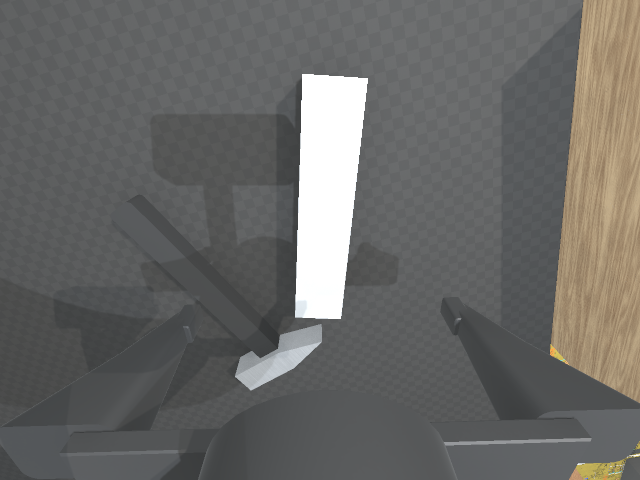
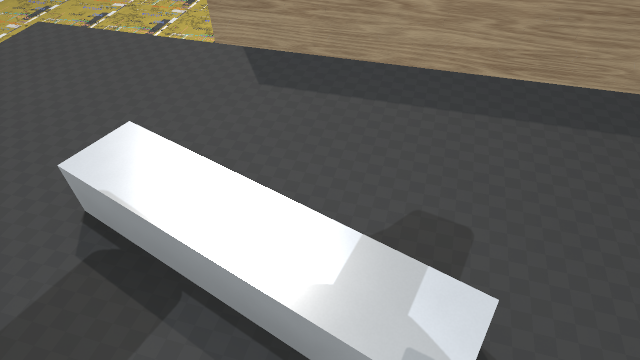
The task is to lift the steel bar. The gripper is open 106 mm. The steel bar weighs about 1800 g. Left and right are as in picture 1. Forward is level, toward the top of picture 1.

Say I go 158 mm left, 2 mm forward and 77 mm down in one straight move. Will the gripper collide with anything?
No.
